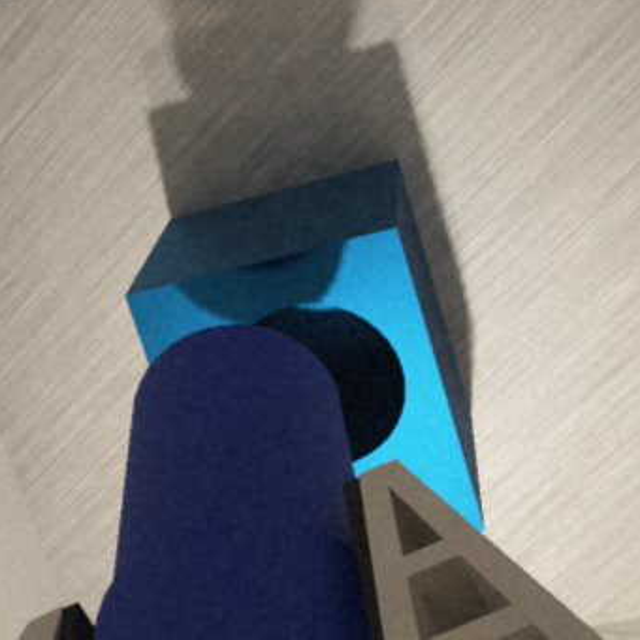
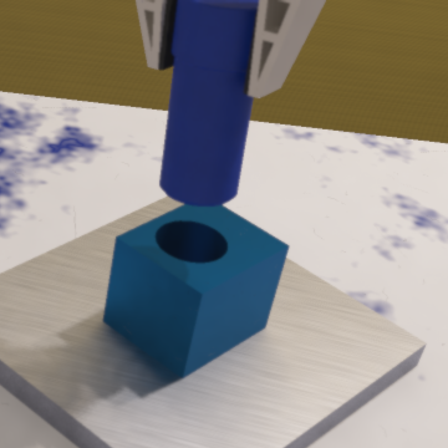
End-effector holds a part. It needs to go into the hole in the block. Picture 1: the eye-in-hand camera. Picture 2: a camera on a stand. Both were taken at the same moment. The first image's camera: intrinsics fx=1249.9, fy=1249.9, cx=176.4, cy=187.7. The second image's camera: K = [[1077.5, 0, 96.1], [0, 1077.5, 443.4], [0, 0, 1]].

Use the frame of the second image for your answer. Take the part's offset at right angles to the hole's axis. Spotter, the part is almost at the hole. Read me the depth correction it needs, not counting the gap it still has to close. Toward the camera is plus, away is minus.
-12.4 mm
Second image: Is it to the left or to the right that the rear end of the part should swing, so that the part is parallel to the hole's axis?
Right
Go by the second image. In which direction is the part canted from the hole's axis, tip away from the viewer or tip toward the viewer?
Toward
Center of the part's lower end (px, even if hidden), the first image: (236, 412)
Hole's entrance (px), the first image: (314, 387)
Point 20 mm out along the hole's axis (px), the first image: (305, 448)
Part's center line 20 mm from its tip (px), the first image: (239, 493)
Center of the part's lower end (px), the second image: (197, 192)
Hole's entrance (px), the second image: (191, 241)
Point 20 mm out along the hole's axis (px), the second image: (201, 195)
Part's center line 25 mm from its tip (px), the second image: (207, 123)
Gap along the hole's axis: 28.0 mm
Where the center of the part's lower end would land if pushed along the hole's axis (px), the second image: (183, 258)
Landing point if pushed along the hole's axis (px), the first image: (259, 331)
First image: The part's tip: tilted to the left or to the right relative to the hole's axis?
Left
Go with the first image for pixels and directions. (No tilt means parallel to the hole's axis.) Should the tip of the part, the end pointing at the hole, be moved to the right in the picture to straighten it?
Yes
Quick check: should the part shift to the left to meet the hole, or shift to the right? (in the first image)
It should shift to the right.
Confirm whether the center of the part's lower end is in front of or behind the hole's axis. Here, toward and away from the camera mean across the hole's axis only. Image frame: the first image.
In front
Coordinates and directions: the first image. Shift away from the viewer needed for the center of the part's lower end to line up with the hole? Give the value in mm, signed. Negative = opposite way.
7.1
